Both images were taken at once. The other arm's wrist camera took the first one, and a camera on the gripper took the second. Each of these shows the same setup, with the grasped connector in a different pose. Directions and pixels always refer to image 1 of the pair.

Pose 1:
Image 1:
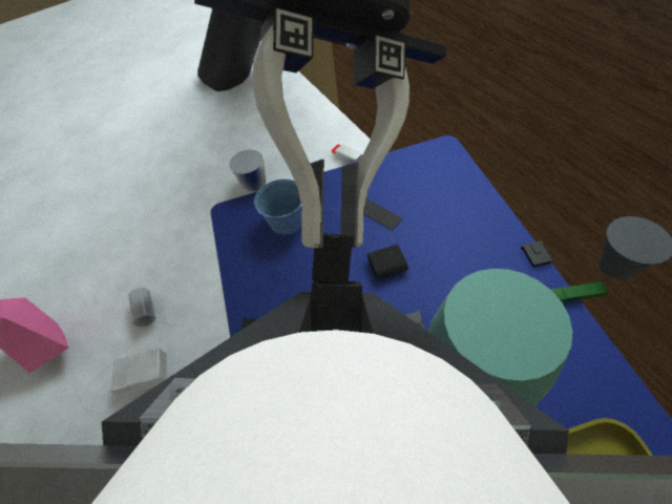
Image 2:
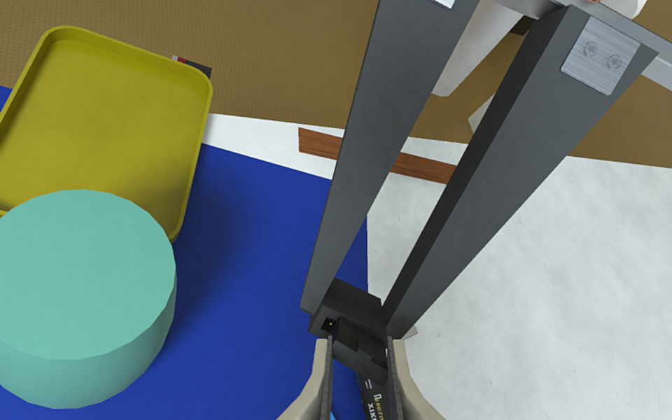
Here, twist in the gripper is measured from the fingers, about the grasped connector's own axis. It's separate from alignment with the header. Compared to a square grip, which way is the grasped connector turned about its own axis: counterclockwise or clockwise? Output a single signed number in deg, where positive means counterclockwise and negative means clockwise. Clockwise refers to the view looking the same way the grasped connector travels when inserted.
-31

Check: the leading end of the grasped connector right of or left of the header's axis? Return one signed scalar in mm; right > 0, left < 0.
-3.2

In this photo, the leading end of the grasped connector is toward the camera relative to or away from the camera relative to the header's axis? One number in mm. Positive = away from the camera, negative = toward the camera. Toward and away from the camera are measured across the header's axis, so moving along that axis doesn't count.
-2.0

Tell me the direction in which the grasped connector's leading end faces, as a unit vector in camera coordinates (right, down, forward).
[-0.09, 0.98, 0.20]

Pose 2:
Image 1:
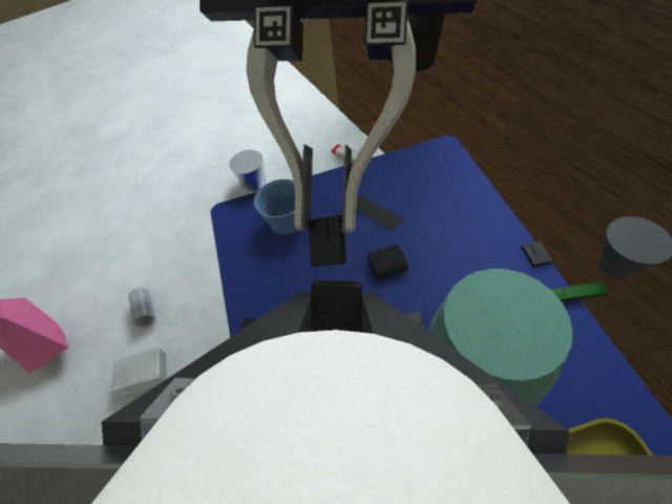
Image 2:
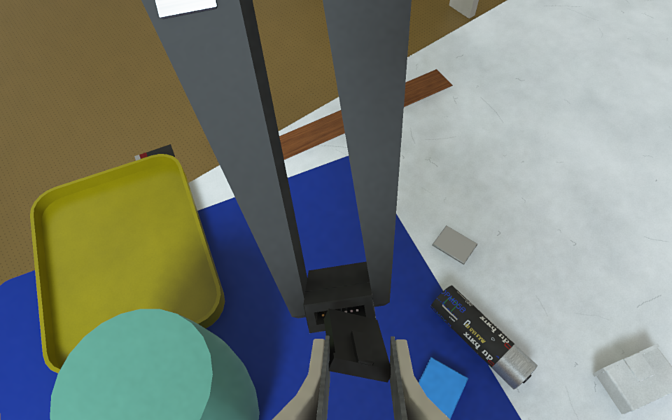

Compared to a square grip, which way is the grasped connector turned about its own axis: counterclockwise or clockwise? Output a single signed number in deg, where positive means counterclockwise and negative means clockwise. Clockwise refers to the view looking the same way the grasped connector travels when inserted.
-22

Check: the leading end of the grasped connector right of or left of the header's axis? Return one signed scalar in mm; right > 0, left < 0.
-4.0

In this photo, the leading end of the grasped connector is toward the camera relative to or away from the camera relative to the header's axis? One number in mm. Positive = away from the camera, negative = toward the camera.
-3.1

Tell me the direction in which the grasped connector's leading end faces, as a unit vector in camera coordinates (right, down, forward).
[0.07, 0.99, -0.08]

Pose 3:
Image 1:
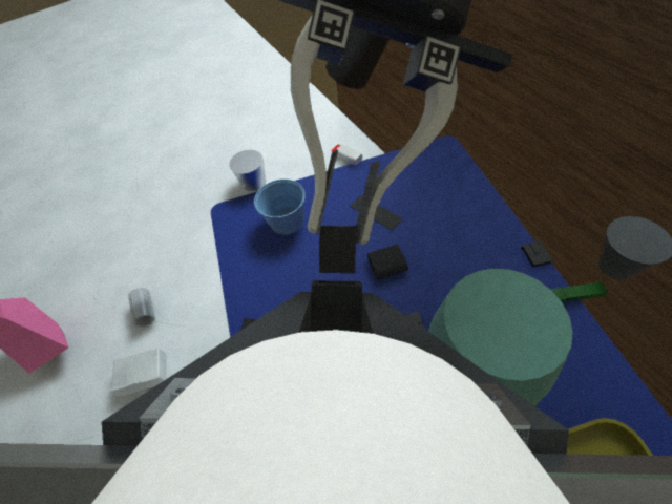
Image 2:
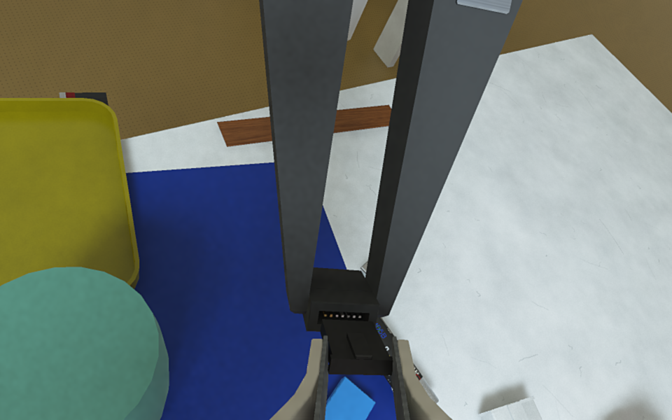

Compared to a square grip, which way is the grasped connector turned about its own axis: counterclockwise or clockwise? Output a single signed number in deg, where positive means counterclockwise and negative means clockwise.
-9

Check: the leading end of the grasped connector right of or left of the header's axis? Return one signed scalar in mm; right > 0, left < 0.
0.0

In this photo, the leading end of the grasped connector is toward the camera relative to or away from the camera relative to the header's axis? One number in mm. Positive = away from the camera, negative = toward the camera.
0.0

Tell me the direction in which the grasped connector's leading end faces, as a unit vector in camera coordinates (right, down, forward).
[-0.02, 0.99, 0.10]

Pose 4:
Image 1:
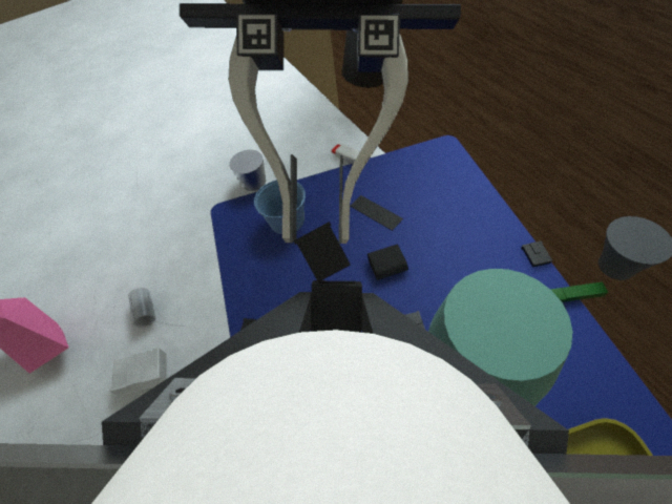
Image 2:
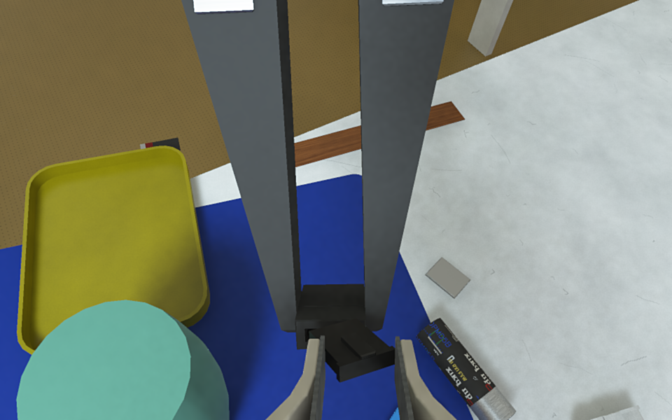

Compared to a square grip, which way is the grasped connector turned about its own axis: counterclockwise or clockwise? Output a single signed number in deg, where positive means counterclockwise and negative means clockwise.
0

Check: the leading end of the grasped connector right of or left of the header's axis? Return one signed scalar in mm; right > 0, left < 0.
-1.2

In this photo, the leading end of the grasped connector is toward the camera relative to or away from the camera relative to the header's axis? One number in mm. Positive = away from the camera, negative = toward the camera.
-4.9

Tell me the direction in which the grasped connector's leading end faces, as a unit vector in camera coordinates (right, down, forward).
[0.48, 0.88, 0.08]
